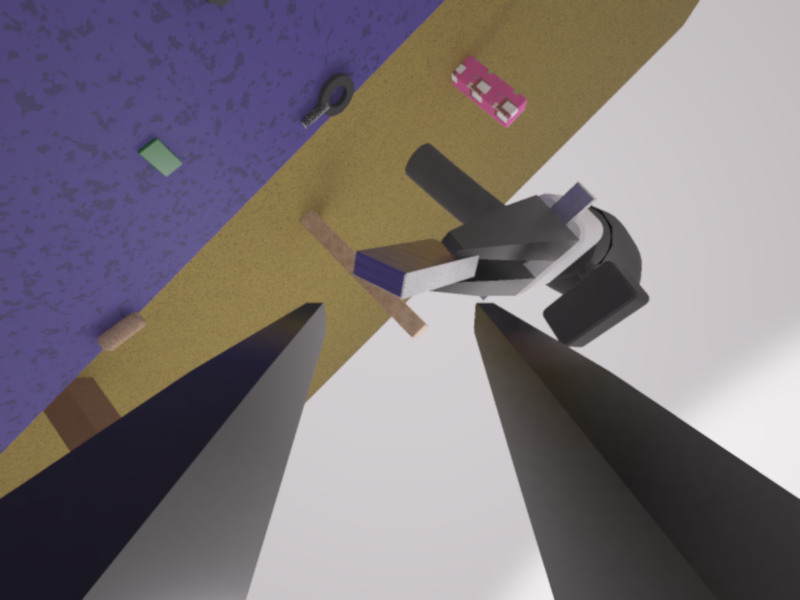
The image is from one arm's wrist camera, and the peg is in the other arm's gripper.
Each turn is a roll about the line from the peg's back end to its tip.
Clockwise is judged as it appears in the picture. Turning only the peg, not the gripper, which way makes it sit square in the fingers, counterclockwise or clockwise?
clockwise
